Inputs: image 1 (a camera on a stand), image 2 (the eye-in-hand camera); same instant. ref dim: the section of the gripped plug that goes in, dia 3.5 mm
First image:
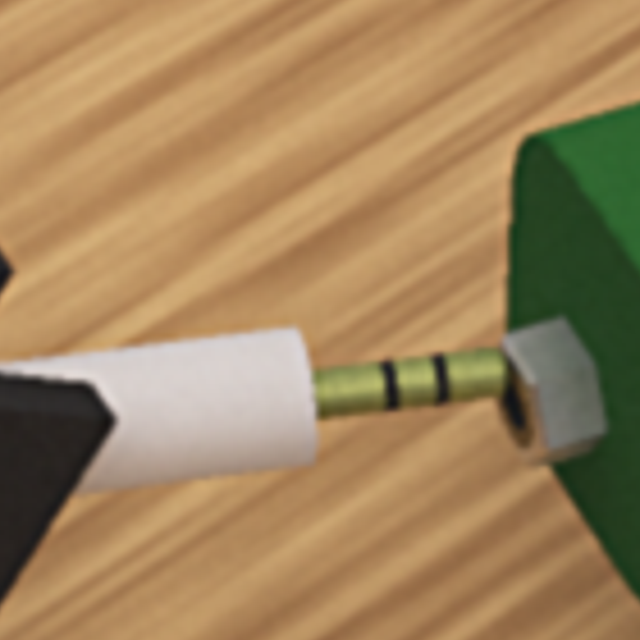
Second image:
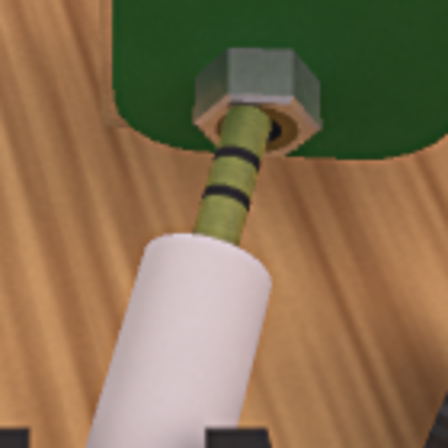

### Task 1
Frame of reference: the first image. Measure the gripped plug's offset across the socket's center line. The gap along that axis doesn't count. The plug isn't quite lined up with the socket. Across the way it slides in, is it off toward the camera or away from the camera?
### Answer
toward
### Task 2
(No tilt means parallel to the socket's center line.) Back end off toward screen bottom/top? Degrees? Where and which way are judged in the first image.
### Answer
Toward screen top, 10°
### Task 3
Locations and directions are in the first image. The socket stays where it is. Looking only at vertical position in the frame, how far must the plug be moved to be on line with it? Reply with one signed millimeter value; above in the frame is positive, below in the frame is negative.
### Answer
-2.3 mm
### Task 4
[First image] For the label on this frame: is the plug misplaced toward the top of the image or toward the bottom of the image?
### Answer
Top
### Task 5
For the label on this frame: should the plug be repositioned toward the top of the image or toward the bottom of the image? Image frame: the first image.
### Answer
Bottom
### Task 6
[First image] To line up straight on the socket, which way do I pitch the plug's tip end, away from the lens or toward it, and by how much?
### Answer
Away from the lens, 7°
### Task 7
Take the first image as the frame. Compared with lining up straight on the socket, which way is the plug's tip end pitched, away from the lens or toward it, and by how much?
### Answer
Toward the lens, 7°
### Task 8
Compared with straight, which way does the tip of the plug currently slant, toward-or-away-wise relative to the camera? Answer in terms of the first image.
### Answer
Toward the camera
